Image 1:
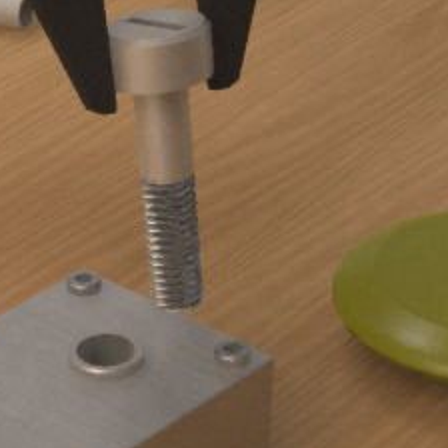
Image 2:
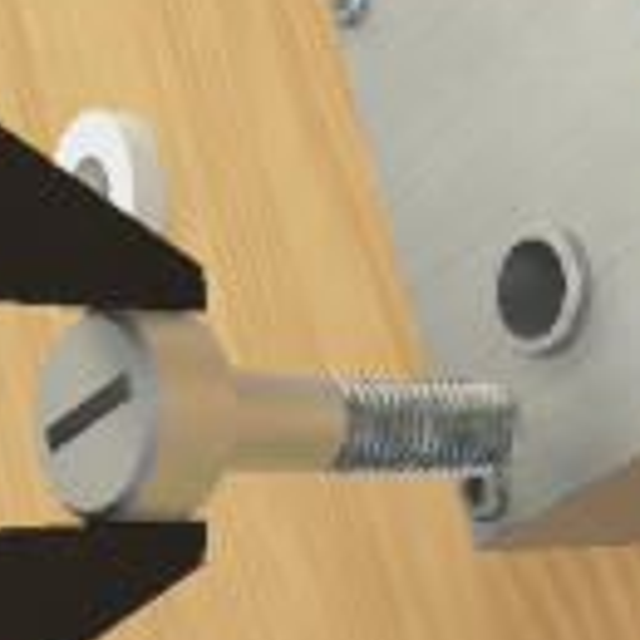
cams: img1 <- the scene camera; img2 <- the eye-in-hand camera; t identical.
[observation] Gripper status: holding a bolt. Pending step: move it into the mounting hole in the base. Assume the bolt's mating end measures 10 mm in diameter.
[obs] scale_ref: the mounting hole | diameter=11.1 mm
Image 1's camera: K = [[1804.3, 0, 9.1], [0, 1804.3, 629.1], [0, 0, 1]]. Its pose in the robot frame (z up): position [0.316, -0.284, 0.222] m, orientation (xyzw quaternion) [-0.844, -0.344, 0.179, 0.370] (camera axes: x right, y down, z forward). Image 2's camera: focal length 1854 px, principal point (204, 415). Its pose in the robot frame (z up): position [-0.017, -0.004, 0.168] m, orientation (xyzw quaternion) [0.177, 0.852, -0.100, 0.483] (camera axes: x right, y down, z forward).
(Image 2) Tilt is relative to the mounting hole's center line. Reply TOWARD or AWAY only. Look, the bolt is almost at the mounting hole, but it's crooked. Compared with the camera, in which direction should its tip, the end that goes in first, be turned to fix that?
TOWARD

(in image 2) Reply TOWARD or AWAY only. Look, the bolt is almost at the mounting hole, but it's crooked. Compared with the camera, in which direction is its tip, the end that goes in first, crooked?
AWAY

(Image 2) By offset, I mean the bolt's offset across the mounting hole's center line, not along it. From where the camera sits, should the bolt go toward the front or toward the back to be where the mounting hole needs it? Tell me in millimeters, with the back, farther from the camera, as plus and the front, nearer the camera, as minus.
+1.1 mm

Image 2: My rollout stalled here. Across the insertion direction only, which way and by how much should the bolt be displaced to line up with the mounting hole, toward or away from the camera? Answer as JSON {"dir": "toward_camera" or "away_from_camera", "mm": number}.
{"dir": "away_from_camera", "mm": 1.1}

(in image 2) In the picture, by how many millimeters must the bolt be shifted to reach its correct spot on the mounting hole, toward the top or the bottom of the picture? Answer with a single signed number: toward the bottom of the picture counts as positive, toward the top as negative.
-15.0 mm

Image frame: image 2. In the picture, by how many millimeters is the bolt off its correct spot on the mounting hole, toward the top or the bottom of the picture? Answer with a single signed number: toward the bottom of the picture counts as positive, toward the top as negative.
+15.0 mm

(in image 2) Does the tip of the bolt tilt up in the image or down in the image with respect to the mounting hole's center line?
down
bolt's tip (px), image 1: (178, 302)
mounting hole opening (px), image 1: (105, 350)
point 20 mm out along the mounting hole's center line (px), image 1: (104, 255)
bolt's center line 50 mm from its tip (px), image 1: (155, 34)
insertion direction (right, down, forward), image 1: [0.05, 0.75, 0.66]
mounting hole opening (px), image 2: (530, 289)
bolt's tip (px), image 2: (490, 430)
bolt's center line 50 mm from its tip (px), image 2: (104, 414)
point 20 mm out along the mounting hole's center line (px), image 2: (378, 282)
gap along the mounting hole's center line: 6.0 mm
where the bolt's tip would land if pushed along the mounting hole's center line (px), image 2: (533, 430)
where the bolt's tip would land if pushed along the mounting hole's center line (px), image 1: (177, 330)
